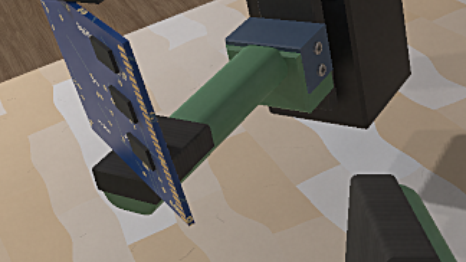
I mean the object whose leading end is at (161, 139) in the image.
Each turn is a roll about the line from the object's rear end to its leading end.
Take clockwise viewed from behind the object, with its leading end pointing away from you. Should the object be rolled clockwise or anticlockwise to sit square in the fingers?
Anticlockwise

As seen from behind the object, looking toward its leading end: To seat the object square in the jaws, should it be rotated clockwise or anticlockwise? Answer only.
Anticlockwise

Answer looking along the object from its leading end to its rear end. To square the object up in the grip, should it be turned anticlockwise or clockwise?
Clockwise

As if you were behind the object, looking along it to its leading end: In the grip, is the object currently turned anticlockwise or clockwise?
Clockwise
